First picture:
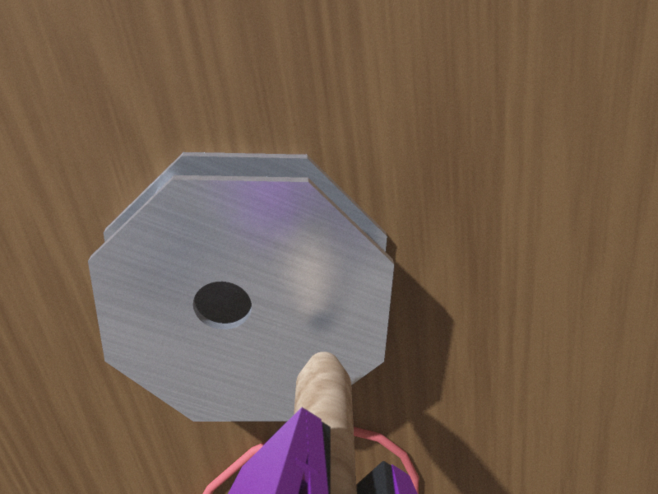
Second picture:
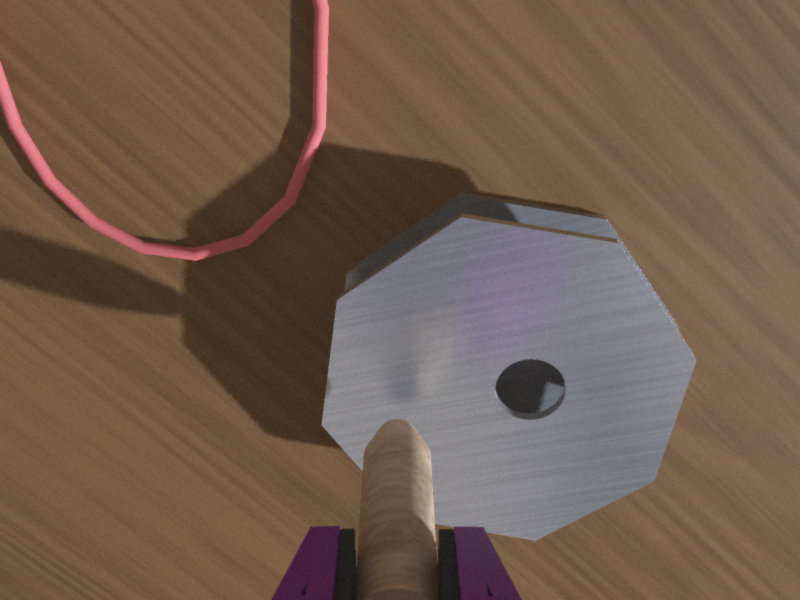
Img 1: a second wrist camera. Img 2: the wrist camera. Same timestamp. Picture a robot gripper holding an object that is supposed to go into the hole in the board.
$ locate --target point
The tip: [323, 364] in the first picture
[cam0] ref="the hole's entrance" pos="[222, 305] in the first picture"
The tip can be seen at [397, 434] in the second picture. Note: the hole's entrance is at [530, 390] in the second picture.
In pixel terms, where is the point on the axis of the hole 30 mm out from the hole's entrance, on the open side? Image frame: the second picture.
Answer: [545, 493]
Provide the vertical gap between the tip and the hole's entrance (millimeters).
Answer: 8.0 mm
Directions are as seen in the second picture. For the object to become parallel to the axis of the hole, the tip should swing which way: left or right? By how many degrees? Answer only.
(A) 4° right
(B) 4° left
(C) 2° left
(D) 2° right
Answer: A
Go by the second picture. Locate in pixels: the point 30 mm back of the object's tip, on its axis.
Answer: [396, 555]
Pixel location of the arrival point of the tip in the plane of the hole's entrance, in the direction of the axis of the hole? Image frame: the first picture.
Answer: [322, 341]
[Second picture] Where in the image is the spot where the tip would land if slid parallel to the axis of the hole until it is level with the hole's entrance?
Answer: [400, 410]
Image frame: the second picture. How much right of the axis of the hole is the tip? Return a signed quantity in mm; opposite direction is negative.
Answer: -24.0
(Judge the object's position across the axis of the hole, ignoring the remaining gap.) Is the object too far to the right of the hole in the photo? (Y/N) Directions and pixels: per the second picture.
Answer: N
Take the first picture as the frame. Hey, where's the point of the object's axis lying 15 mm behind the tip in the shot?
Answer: [323, 409]
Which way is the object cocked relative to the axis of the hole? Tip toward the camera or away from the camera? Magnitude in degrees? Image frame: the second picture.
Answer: Toward, 2°
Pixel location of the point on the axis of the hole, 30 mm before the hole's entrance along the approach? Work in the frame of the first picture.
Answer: [206, 401]
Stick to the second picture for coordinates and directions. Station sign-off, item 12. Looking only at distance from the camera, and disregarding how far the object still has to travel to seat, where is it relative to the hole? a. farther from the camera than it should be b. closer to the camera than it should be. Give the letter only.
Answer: a
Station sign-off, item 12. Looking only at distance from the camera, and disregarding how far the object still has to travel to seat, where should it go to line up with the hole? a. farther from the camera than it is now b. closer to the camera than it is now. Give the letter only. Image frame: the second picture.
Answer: b
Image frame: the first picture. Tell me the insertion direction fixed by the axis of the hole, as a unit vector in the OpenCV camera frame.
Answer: [-0.05, -0.49, 0.87]
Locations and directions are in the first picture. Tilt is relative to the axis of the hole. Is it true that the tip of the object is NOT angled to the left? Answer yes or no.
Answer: yes
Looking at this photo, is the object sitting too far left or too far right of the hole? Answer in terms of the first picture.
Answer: It's sitting too far right.
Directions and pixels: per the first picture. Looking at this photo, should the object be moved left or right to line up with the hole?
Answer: It should be moved left.
